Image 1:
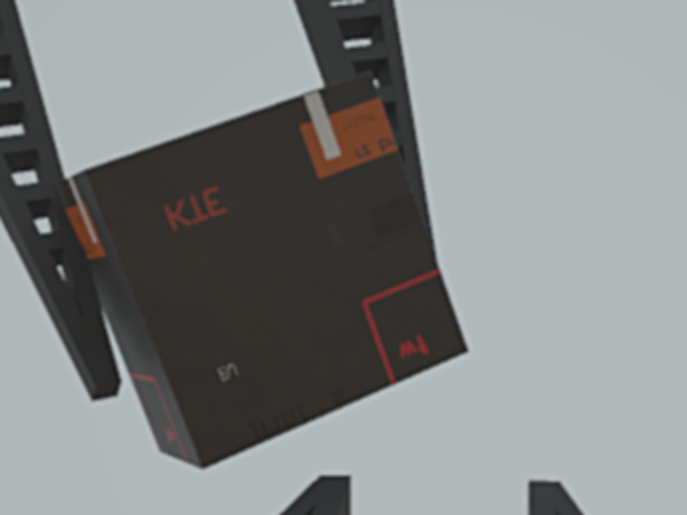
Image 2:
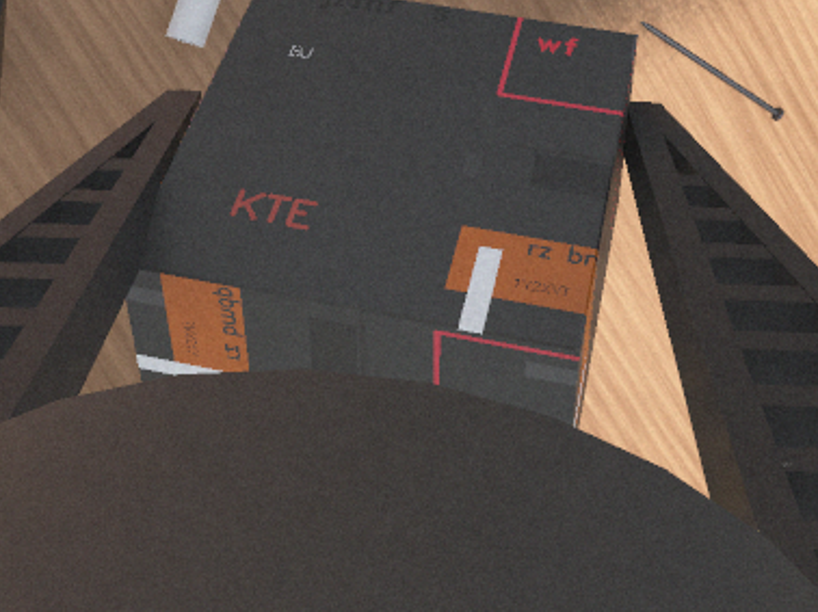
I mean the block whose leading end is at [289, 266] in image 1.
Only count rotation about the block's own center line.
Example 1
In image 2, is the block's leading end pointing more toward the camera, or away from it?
Away

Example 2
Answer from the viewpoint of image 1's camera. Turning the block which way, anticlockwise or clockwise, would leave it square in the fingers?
Clockwise

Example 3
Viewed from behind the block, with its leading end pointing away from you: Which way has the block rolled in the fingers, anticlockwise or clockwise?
Clockwise

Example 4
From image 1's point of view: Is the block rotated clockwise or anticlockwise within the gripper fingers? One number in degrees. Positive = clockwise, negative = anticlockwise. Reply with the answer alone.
-10.9
